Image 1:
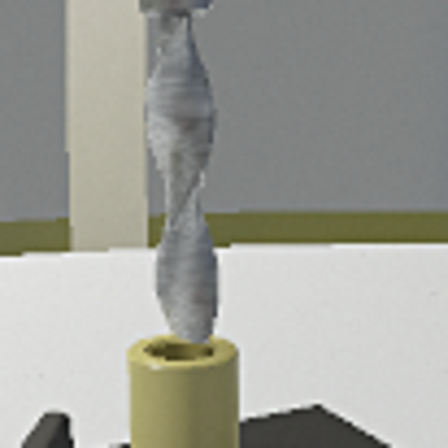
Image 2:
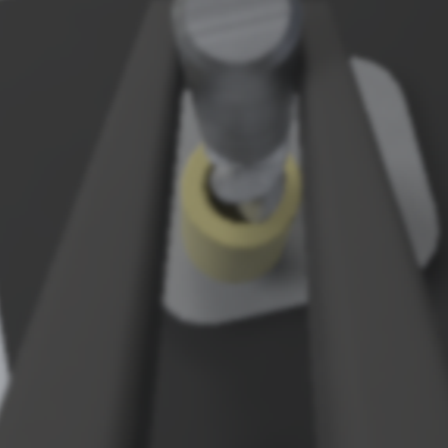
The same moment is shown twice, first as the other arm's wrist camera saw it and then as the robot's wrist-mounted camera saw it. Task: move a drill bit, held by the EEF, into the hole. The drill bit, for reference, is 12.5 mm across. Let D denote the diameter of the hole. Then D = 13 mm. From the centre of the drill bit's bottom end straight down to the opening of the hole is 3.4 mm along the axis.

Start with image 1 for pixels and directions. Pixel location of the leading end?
(189, 333)
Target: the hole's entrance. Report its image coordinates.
(182, 348)
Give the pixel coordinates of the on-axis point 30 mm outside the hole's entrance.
(181, 193)
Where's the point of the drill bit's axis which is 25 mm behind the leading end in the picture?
(183, 205)
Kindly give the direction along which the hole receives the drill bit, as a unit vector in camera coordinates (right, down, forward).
[-0.02, 0.91, 0.41]
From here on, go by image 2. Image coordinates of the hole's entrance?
(242, 187)
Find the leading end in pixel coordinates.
(249, 190)
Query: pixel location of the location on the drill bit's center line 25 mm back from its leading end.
(247, 165)
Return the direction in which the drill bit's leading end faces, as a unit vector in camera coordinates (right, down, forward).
[0.01, 0.26, 0.97]
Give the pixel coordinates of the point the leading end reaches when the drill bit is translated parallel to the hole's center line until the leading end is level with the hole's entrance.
(248, 194)
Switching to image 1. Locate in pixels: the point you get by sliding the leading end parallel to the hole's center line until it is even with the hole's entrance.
(190, 350)
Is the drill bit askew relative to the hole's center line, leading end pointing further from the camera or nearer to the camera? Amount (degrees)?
4° further
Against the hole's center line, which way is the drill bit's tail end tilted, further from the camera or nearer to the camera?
Nearer
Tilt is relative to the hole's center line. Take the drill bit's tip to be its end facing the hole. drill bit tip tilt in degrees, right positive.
2
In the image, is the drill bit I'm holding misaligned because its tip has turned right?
Yes
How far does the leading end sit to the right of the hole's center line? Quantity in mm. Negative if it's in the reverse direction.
+1
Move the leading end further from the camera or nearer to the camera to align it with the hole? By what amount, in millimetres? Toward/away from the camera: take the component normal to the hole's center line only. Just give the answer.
1 mm further
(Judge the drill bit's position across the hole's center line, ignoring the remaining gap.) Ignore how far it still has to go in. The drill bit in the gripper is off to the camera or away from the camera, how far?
To the camera, 1 mm.
